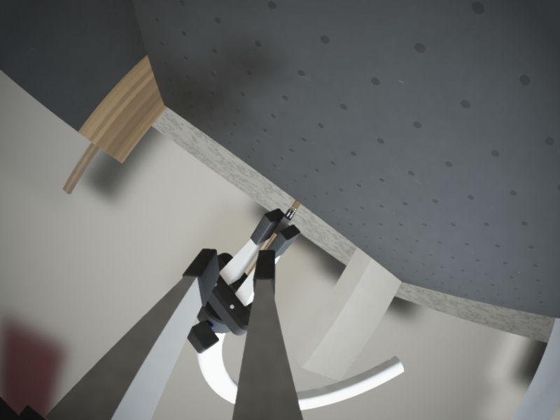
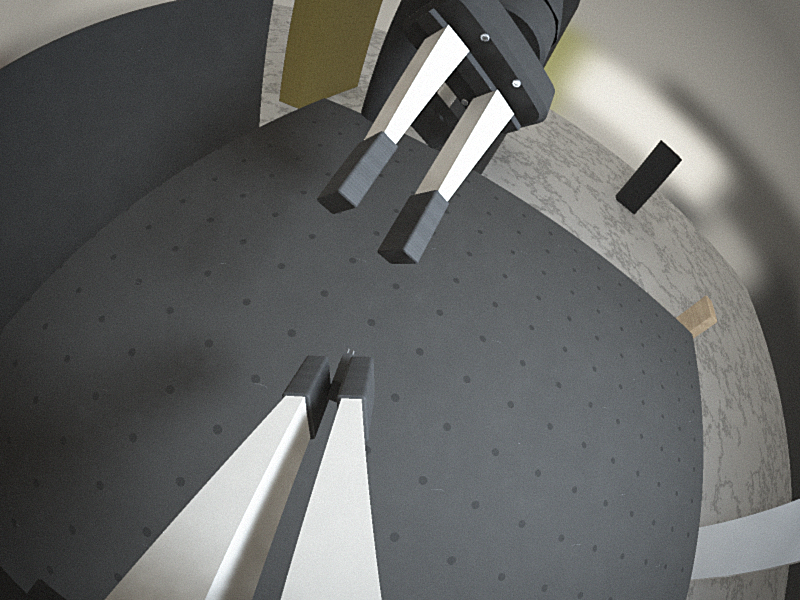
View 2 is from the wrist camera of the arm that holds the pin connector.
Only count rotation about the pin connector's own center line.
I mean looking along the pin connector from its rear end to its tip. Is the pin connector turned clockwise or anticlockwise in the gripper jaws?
Clockwise
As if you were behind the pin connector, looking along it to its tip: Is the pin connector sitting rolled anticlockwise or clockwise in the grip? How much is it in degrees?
22° clockwise
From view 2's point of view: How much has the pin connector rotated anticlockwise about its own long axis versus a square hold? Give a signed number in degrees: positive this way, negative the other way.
-22
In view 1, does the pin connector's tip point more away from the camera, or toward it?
Toward
